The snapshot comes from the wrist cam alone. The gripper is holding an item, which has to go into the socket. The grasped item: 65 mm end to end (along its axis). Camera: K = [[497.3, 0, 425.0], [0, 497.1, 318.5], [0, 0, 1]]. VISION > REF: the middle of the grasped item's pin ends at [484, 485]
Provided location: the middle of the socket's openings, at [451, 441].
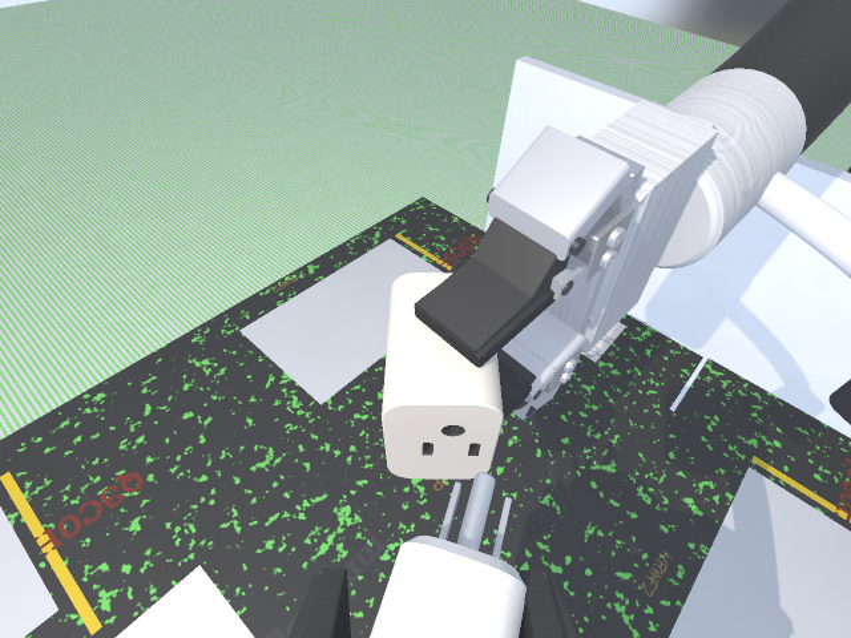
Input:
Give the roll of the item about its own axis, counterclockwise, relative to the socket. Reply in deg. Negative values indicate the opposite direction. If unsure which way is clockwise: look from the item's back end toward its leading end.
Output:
2
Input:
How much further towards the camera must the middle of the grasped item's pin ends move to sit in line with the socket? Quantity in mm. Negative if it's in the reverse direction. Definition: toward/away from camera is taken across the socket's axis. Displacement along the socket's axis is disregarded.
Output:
-3.2
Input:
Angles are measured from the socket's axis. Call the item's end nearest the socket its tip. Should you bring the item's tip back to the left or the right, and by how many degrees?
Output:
The left, 18°
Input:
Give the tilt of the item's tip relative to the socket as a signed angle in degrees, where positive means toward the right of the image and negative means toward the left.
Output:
+18°
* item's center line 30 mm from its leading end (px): [449, 622]
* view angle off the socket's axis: 64°
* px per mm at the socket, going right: 3.8
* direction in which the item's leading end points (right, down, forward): [0.31, -0.74, 0.60]
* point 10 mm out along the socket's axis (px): [452, 477]
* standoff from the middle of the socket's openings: 13.5 mm
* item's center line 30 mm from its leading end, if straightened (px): [493, 630]
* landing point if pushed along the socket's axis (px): [480, 434]
